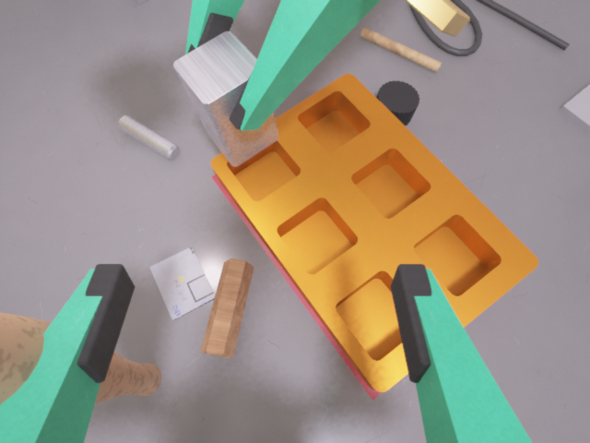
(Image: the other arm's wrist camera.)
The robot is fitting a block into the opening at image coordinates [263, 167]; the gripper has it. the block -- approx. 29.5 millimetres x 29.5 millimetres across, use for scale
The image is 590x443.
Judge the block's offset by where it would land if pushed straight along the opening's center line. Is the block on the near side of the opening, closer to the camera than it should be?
No
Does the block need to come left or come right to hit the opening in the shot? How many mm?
Right, 6 mm
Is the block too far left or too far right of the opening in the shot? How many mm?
Left, 6 mm
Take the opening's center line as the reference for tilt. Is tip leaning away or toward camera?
toward
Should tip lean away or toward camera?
away
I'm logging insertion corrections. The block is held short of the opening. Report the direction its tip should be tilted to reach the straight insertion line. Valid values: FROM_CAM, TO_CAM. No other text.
FROM_CAM
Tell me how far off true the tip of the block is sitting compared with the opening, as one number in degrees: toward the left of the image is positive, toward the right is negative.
-2°
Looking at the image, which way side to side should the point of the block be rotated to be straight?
Left
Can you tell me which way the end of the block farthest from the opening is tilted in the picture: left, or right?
Left
